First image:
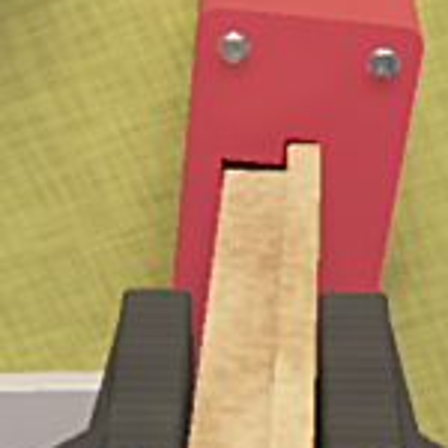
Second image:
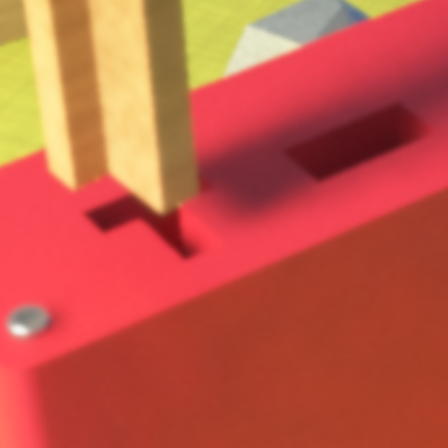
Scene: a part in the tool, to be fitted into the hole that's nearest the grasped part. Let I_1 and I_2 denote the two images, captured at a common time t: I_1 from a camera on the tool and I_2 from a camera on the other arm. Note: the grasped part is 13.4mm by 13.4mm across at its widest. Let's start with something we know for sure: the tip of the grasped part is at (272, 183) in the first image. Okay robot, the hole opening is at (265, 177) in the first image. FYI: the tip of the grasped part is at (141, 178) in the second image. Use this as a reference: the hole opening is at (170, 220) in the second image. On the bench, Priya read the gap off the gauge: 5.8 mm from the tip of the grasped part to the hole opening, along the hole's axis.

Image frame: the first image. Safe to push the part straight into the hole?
No. Tilt the part's back end 2° to the right, pivoting on its tip. Turn it 6° clockwise, as seen from its back end. Shift the part 0.1 cm to the left and 0.2 cm away from the viewer. Then push it straight in.
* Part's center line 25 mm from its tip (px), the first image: (265, 276)
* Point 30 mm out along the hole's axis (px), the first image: (265, 290)
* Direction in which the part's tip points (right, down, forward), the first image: [0.06, -0.57, 0.82]
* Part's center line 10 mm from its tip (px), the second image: (132, 95)
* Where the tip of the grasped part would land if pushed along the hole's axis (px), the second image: (147, 225)
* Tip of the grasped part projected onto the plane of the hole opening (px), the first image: (272, 163)
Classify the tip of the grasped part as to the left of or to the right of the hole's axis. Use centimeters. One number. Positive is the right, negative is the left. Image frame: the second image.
-0.2
